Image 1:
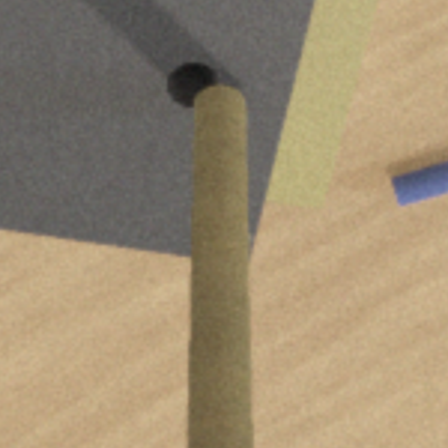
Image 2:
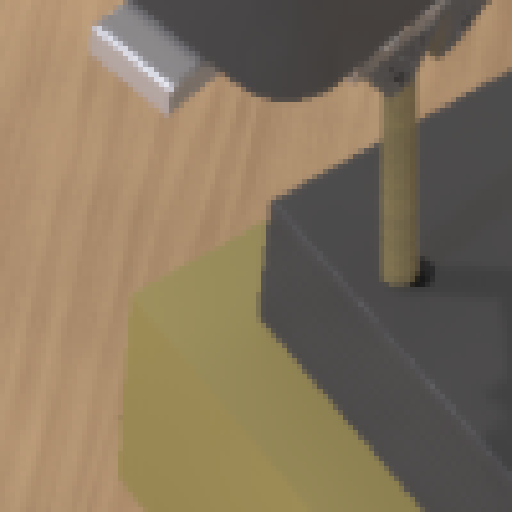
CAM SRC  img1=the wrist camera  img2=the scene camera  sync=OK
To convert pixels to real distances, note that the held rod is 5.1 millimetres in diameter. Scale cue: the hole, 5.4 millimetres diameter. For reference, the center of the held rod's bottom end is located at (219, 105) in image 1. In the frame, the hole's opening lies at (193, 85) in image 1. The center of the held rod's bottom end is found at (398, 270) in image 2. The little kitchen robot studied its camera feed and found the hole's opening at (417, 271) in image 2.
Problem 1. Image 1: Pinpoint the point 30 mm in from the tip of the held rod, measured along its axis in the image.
(220, 358)
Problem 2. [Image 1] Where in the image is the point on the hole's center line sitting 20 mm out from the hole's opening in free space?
(192, 216)
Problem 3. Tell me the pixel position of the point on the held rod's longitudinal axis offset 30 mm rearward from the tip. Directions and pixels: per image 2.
(399, 127)
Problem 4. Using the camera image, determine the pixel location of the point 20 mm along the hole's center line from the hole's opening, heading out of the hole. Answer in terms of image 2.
(430, 188)
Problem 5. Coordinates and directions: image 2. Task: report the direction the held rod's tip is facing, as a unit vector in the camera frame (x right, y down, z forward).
[-0.02, 0.68, 0.73]
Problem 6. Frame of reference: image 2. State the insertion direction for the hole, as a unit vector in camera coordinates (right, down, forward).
[-0.11, 0.61, 0.79]
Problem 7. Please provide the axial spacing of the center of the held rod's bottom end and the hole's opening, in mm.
1.5 mm
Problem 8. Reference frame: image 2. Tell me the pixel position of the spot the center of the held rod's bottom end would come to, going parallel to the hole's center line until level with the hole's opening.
(397, 276)
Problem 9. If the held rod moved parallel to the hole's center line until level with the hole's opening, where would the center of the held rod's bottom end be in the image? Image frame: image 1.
(219, 96)
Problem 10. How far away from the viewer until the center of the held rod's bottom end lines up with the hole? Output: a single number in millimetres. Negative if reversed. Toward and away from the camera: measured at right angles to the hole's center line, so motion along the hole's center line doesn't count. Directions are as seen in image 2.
+1.4
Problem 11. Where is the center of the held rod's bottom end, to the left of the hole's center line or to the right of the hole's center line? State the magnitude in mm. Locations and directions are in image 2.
Left, 2.6 mm
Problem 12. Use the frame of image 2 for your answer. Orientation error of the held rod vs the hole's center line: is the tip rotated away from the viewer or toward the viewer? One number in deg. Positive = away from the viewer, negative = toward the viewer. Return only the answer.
-5
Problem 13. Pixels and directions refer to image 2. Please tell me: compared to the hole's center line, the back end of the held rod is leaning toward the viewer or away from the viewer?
Away
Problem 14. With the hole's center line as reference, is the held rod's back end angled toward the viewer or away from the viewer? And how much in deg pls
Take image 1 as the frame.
Away, 7°
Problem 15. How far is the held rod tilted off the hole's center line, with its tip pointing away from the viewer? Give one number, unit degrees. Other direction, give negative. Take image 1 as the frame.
-7
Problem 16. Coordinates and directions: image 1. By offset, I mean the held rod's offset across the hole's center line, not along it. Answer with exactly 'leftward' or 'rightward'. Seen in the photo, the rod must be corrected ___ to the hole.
leftward
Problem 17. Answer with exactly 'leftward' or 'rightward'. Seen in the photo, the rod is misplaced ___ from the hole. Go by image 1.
rightward
